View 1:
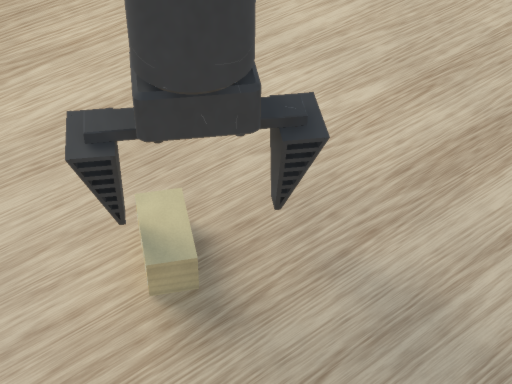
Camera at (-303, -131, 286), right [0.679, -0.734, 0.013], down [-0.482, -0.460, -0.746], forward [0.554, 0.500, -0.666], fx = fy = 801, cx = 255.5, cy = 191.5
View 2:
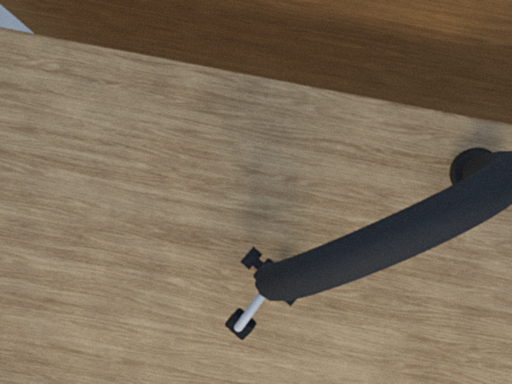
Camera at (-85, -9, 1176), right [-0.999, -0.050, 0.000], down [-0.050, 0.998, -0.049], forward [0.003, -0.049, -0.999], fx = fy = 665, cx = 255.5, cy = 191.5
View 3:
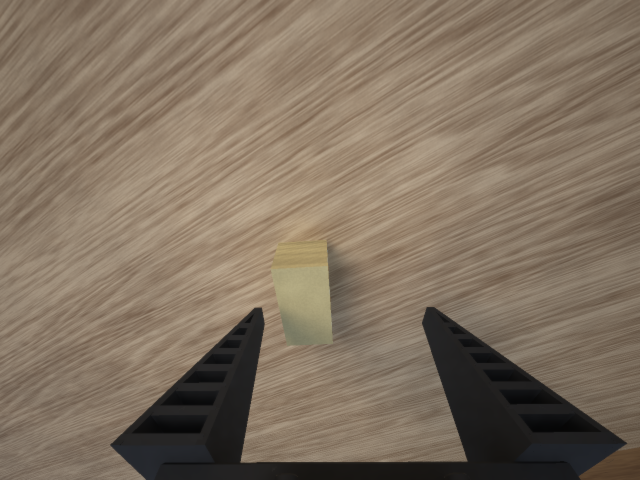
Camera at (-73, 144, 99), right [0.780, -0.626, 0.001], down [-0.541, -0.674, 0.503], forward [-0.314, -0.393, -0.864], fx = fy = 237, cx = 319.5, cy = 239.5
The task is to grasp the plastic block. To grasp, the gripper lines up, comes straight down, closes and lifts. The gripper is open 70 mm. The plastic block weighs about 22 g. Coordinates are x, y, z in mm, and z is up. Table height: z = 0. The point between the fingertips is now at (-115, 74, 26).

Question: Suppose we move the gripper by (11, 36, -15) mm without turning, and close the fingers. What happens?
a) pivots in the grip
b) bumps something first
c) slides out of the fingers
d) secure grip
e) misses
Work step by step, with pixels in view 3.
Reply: Open fingertips: (227, 228) and (396, 227)
Their height above the table: 11 mm
Way in: clear.
Between the pads: nothing. They close 7 mm to the side of it.
Answer: e
